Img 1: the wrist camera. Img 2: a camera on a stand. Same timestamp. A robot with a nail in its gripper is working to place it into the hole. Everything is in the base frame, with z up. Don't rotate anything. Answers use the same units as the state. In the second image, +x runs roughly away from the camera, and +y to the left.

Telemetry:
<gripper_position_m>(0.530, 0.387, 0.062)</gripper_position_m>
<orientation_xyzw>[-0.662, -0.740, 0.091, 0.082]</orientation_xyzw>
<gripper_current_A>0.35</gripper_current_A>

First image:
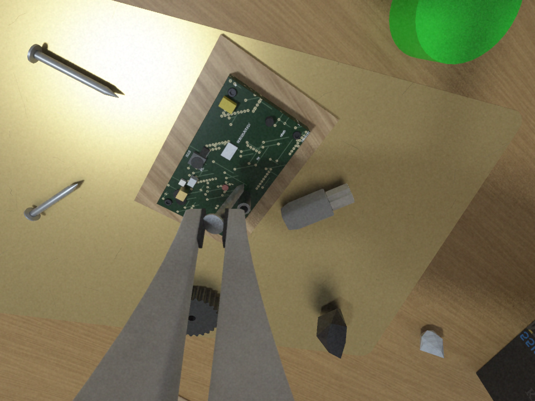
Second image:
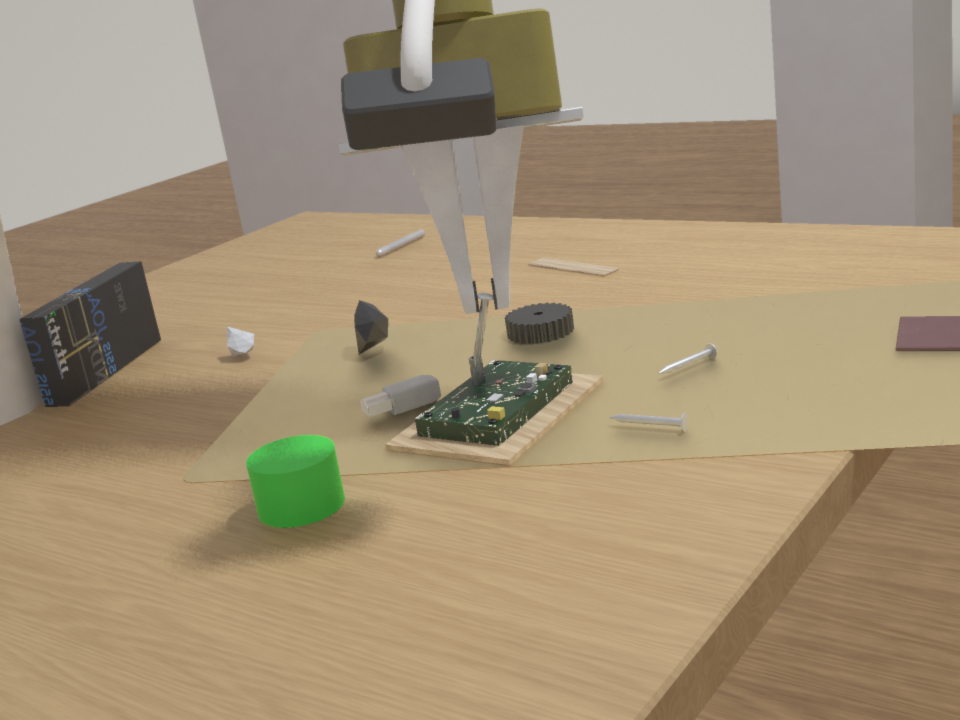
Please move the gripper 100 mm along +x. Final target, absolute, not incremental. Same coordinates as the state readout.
(0.630, 0.387, 0.062)
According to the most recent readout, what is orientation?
[-0.662, -0.740, 0.091, 0.082]
